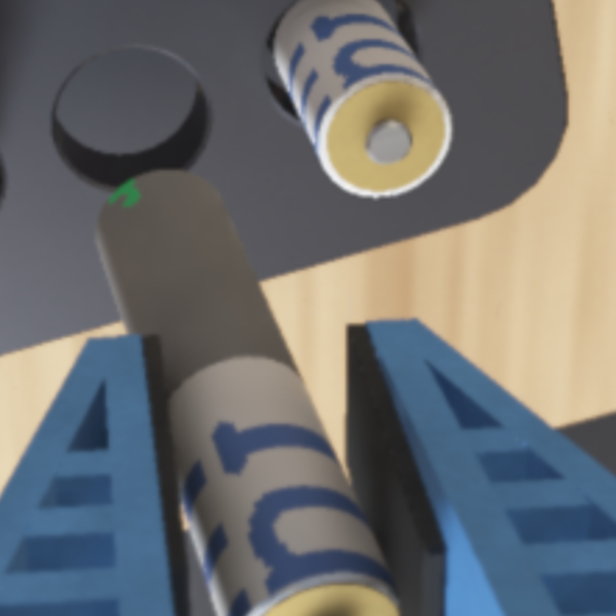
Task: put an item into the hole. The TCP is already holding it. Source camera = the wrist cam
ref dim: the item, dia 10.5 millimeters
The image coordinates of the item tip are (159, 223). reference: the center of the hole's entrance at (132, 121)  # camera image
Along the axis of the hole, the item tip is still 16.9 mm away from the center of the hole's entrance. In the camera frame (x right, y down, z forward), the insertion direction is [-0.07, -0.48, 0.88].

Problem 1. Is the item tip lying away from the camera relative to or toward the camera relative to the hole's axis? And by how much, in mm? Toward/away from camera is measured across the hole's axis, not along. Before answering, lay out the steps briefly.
Tip at (159, 223), hole at (132, 121)
Gap along the axis ≈ 16.9 mm
Pushed straight in, it lands at (137, 134)
Its miss has a component of 14.0 px away from the camera
Scale that way ≈ 10.37 px/mm
Offset = 14.0 / 10.37 = 1.4 mm
So: Away, 1.4 mm
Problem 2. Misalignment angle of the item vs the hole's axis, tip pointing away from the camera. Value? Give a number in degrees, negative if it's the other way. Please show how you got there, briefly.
If it were straight, the item would be seen about 28° from end-on
It's seen about 37° from end-on
Its tail end leans 37 - 28 = 9° away from the camera, so its tip points toward the camera
So: -9
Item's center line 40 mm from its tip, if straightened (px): (239, 538)
